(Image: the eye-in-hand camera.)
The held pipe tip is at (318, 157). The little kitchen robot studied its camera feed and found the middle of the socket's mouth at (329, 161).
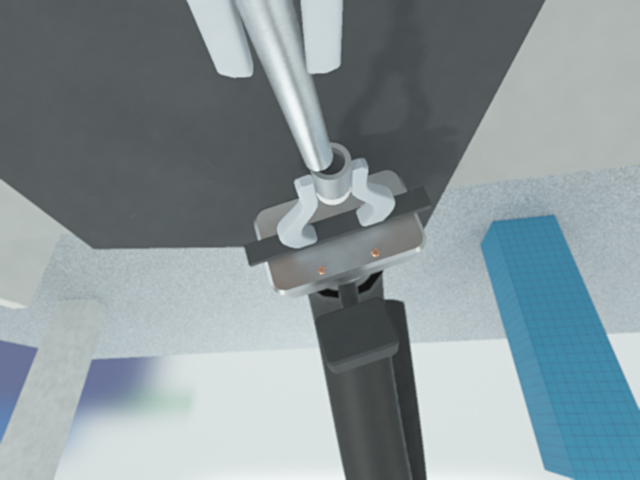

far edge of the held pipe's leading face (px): (316, 145)
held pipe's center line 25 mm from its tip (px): (303, 113)
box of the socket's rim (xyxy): [314, 147, 345, 175]
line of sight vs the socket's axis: 29.6 degrees
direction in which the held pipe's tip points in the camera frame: [0.17, 0.25, 0.95]
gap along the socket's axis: 5.4 mm
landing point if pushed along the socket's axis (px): (319, 165)

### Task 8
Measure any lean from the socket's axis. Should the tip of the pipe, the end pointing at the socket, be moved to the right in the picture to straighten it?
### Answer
No

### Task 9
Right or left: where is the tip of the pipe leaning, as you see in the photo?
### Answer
right

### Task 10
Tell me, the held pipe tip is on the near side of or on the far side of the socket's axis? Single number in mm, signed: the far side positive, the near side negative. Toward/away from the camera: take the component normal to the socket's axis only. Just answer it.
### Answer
-1.0

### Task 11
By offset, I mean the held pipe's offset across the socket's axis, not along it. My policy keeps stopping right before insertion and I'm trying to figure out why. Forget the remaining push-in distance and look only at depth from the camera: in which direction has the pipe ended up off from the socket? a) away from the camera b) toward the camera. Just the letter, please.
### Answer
b
